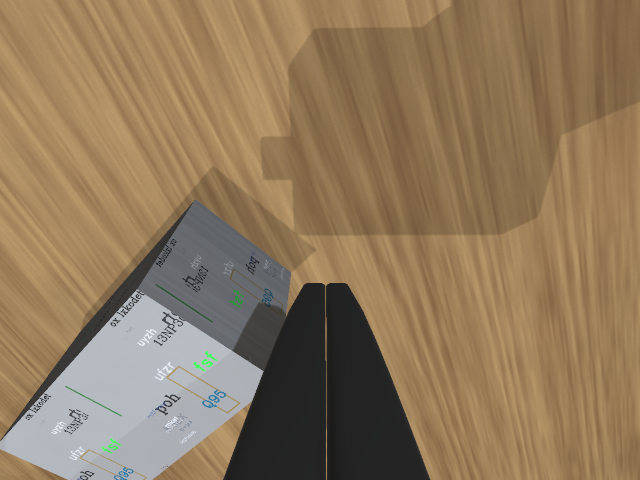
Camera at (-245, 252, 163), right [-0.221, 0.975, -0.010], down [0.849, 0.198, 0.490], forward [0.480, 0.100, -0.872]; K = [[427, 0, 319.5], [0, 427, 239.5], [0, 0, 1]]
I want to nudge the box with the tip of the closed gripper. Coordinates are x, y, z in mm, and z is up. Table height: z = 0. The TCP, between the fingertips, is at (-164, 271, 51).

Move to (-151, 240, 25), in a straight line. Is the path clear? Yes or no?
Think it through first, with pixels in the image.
Path of the gripper's tip: (325, 296) to (238, 267)
Height above the table: 51 mm to 25 mm
After 22 mm, a finger hits the box at (233, 352).
Answer: No

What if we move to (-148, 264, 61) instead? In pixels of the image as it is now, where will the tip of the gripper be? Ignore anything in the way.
(293, 350)

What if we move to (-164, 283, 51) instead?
(360, 303)
